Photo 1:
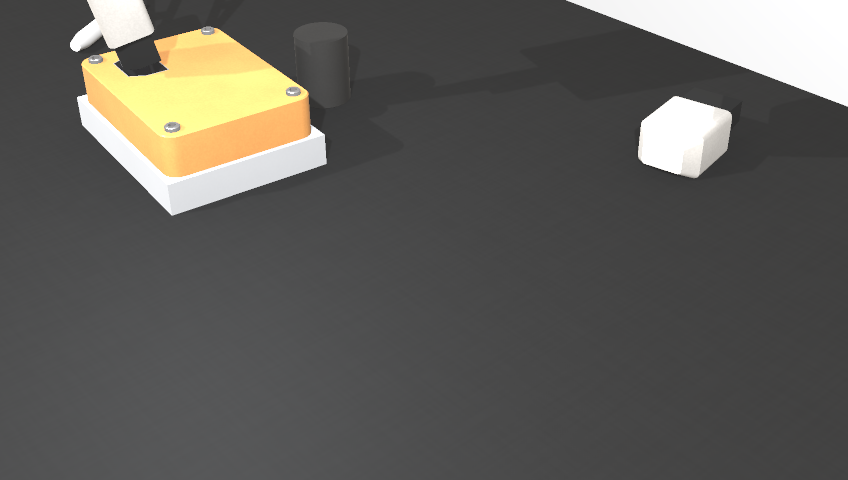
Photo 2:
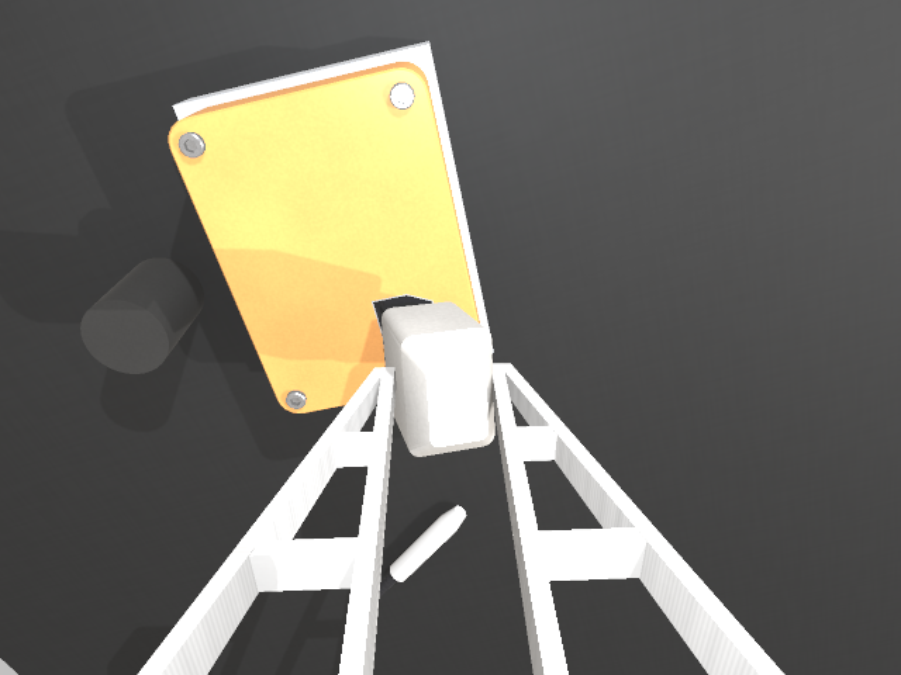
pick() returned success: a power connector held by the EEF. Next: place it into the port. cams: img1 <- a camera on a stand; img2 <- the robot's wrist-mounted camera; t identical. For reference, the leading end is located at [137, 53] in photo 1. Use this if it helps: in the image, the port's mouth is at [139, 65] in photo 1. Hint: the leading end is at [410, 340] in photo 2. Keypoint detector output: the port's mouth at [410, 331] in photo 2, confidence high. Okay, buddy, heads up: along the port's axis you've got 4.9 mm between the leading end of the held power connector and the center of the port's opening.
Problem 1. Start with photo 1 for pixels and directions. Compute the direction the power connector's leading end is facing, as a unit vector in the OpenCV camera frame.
[0.13, 0.63, 0.76]
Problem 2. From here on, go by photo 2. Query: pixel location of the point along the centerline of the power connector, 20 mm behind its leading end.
[428, 364]
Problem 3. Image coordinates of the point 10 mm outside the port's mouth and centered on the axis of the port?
[409, 350]
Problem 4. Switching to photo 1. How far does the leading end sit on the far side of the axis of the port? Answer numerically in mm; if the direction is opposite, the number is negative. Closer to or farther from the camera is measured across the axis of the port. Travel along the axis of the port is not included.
0.0
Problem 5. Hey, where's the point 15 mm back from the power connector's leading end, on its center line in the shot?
[123, 22]
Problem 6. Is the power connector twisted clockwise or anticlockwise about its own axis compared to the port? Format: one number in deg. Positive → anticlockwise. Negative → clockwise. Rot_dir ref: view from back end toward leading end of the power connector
-11
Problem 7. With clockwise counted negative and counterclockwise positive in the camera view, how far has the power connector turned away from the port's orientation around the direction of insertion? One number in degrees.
-11°
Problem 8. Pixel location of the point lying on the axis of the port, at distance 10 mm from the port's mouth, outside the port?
[135, 40]
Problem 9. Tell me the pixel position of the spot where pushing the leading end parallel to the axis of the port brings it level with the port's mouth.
[138, 65]
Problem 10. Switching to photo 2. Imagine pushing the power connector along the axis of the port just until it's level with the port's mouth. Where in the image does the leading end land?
[411, 331]
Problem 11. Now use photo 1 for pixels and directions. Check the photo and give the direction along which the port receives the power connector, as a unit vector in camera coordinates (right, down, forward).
[0.01, 0.84, 0.55]
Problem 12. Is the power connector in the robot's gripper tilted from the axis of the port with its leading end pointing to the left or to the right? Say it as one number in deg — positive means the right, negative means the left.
11
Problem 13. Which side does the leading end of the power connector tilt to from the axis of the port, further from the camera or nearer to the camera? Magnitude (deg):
15° further
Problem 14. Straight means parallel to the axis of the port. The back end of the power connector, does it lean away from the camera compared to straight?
No
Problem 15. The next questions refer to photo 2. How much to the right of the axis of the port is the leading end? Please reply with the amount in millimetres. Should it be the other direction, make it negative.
0.2
